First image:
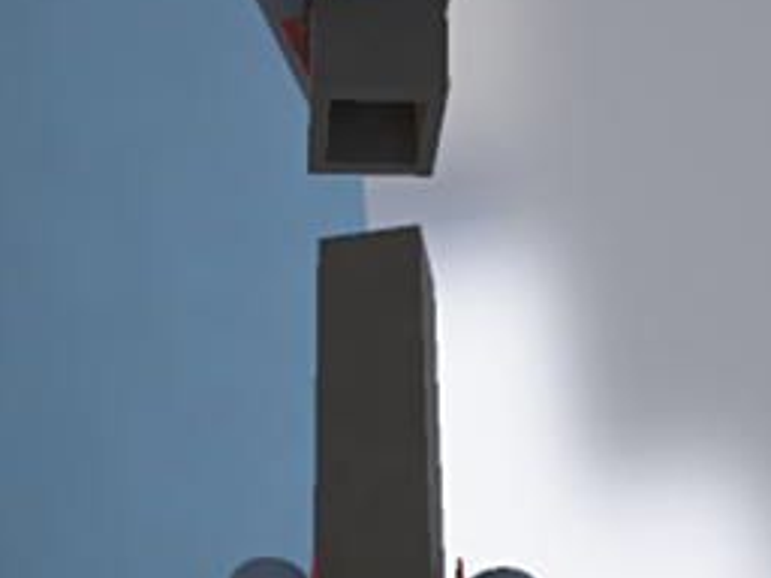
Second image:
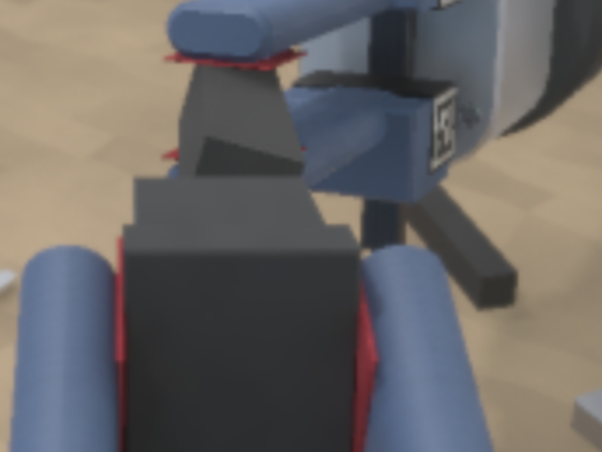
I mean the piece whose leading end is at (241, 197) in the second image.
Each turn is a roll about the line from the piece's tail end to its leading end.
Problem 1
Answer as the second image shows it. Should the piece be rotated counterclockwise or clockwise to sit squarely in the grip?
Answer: counterclockwise
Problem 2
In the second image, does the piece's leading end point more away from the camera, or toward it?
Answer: toward
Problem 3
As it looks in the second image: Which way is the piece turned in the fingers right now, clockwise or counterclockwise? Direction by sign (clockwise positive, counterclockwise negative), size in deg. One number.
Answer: 15
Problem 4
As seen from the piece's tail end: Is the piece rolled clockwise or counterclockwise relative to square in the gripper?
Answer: counterclockwise
